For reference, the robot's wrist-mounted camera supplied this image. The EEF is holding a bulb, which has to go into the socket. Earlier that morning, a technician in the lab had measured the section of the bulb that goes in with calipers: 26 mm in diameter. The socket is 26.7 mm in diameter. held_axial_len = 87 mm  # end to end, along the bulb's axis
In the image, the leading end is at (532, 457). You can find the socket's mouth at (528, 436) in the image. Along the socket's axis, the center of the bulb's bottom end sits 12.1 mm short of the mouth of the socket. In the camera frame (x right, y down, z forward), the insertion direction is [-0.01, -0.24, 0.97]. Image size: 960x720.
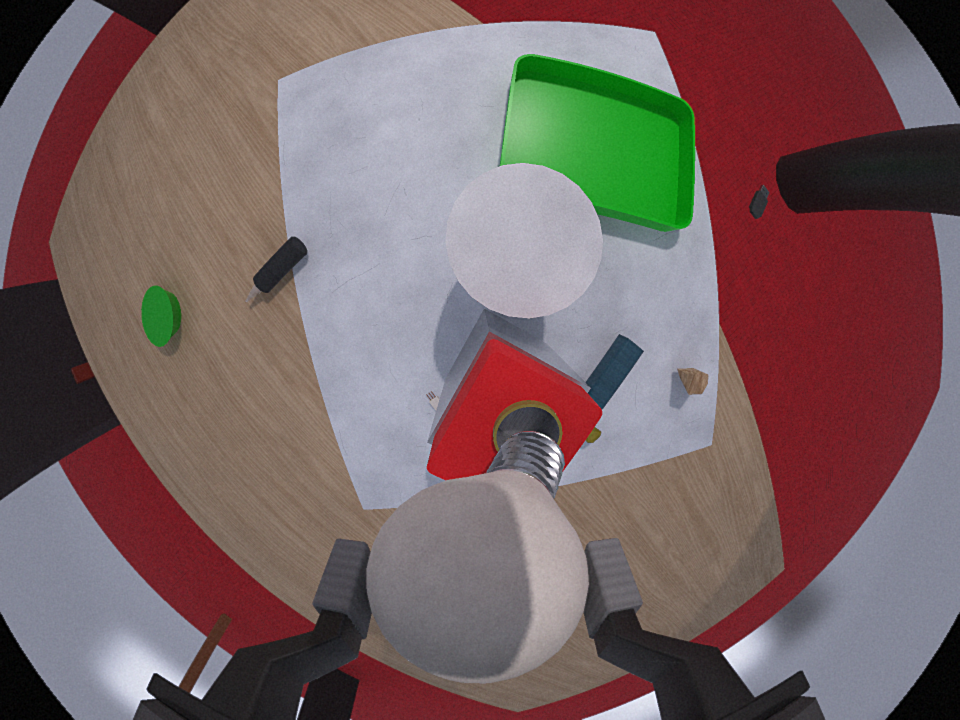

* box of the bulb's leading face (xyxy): [504, 431, 562, 480]
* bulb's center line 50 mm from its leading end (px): (489, 555)
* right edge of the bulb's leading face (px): (561, 454)
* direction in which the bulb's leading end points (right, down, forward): [0.36, -0.32, 0.88]
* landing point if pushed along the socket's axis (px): (528, 442)

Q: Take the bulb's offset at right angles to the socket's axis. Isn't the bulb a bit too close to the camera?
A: No

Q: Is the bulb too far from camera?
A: Yes

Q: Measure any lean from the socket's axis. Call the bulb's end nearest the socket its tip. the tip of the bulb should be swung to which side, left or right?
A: left

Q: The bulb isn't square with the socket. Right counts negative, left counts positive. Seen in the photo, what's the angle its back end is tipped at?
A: 22°
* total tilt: 22°
